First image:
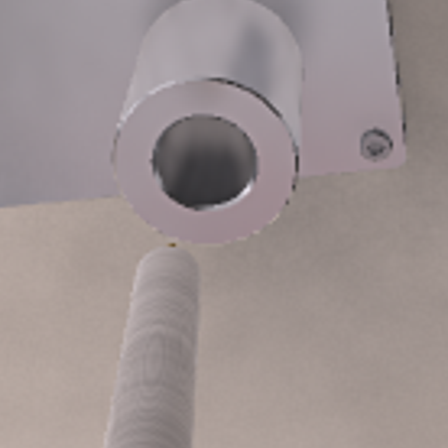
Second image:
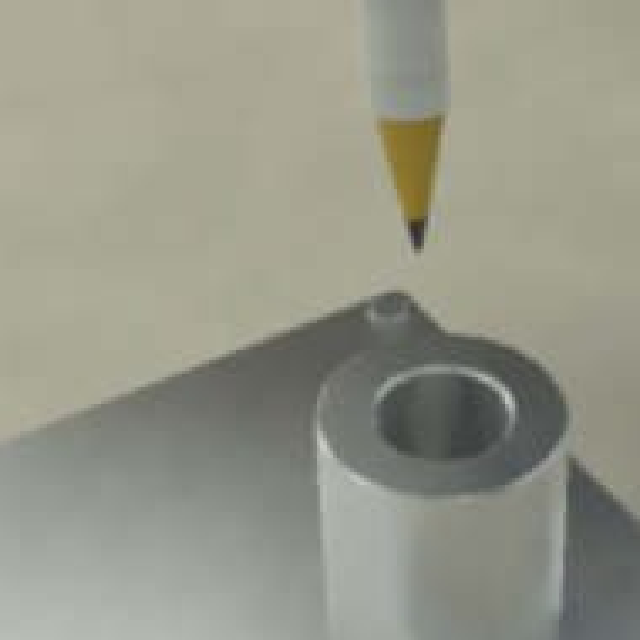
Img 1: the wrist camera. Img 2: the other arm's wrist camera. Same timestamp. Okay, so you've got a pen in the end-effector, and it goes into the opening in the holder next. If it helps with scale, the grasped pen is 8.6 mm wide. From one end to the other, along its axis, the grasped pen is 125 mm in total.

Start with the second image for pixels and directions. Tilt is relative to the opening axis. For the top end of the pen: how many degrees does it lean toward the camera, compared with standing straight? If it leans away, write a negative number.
-16°

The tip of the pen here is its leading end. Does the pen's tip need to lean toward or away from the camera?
It needs to lean away from the camera.

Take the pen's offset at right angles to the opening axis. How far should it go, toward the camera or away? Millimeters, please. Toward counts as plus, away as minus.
-1 mm

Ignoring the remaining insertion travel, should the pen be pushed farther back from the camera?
Yes.

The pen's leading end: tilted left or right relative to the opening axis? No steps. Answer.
right

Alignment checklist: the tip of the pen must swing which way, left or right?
left
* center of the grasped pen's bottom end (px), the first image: (172, 245)
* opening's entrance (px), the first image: (204, 163)
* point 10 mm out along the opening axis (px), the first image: (199, 196)
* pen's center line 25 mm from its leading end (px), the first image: (165, 302)
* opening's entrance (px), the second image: (442, 411)
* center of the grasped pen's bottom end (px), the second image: (418, 250)
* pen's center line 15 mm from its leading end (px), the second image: (409, 109)
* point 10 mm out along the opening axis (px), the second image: (441, 342)
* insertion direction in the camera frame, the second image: [-0.02, 0.71, 0.70]
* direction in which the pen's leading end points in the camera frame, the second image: [0.04, 0.87, 0.48]
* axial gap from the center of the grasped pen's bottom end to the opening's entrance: 23 mm
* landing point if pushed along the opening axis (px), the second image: (421, 419)
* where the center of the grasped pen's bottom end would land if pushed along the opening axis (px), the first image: (187, 163)

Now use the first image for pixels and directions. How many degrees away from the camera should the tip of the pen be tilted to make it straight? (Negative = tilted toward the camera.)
-16°

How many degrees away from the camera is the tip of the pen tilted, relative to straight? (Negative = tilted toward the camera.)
16°
